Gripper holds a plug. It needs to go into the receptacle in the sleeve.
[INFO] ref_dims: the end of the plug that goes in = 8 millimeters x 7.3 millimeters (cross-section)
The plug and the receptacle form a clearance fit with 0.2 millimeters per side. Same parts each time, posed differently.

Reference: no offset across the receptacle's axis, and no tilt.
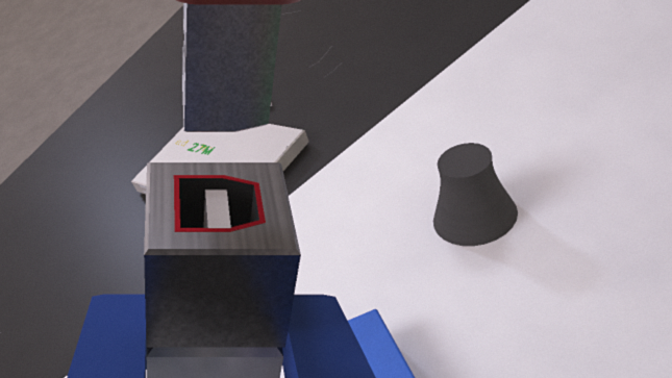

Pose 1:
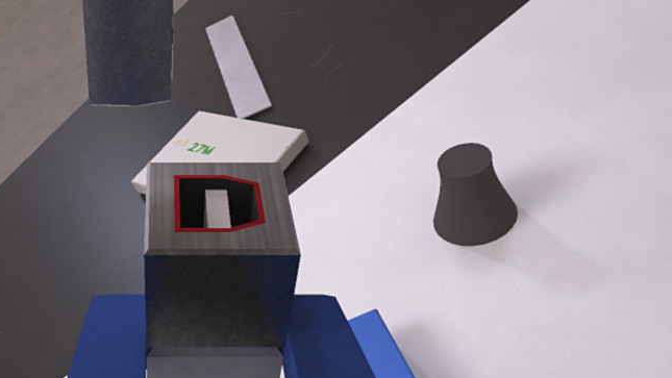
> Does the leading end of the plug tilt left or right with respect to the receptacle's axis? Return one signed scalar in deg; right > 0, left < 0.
-1
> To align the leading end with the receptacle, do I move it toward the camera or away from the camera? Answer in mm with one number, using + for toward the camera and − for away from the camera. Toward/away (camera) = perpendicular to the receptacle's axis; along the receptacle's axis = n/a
4.3
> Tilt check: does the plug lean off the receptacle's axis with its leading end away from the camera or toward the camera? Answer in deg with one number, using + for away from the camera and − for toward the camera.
0
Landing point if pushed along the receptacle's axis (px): (135,176)

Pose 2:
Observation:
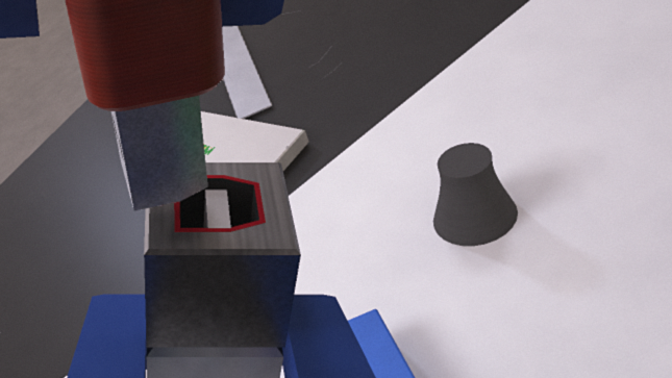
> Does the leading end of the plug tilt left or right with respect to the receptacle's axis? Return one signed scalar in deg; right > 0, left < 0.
7
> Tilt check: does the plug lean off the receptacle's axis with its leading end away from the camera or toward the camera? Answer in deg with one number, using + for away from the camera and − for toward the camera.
2
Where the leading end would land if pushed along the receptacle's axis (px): (164,202)

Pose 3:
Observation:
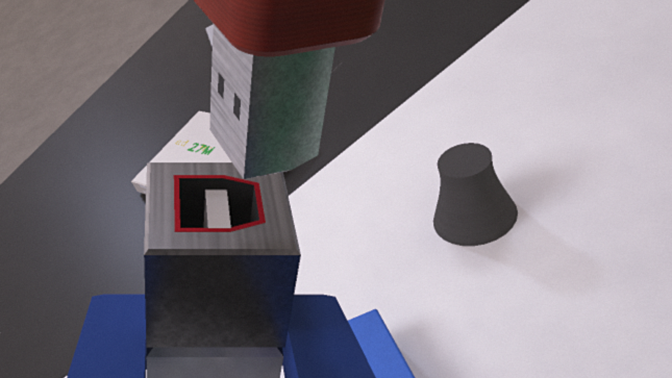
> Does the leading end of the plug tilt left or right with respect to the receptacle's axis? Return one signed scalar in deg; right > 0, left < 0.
1
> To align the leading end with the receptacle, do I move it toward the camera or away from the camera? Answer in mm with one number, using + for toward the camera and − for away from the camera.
-3.3
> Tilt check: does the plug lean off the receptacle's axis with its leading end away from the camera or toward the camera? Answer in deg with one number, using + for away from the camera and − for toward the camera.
1
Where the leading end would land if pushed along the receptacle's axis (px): (256,225)

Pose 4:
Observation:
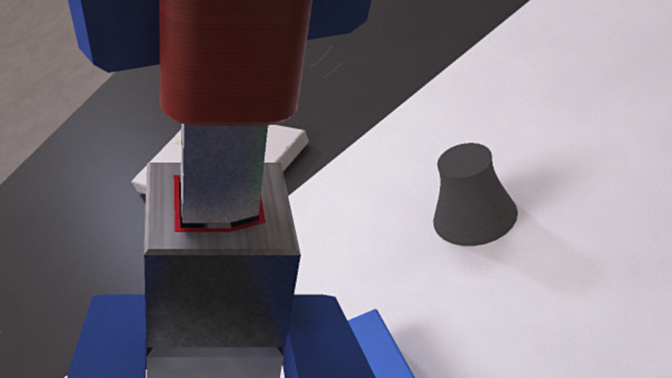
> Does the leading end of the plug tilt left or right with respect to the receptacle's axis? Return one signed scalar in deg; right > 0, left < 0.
0
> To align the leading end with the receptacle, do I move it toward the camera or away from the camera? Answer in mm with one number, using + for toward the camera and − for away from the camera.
-0.1
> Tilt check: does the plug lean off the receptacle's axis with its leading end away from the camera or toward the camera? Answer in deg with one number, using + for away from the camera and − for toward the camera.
0
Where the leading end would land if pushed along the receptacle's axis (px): (218,203)

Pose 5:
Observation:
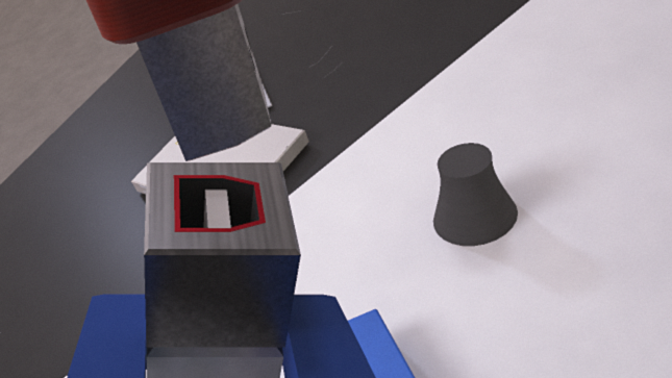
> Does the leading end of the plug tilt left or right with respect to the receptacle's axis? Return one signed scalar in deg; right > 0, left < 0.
20
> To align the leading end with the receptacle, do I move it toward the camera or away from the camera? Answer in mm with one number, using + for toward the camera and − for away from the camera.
-4.1
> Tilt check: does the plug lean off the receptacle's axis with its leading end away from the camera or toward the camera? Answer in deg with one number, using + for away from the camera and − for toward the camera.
3
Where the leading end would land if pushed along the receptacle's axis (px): (219,228)

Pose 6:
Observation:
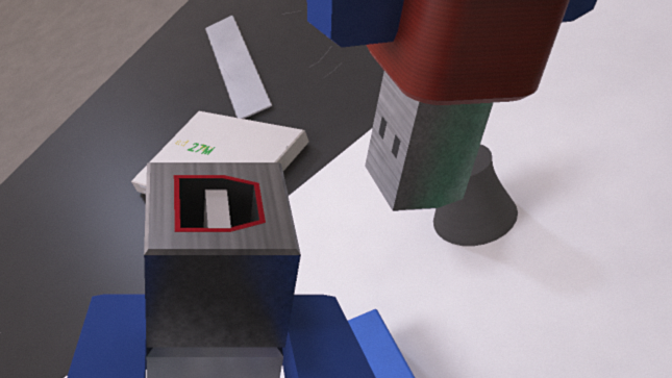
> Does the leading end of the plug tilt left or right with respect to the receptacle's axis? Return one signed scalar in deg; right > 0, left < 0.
1
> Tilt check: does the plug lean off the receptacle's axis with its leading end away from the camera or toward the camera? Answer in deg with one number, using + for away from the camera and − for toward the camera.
-2
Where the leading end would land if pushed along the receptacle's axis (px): (409,202)

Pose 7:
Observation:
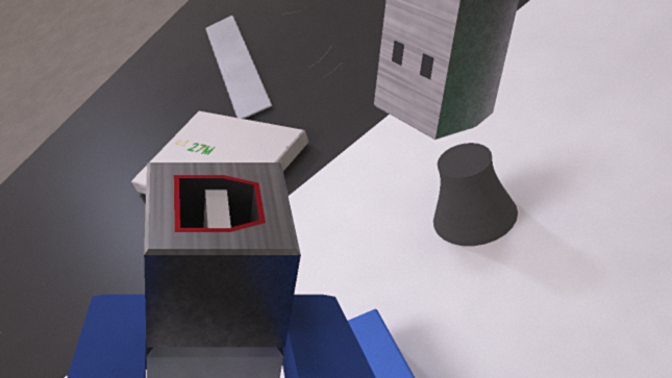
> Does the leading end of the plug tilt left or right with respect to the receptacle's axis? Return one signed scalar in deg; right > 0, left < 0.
5
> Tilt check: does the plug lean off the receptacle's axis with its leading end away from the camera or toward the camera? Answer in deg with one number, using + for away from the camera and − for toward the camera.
-3
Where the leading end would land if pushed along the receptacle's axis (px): (408,209)
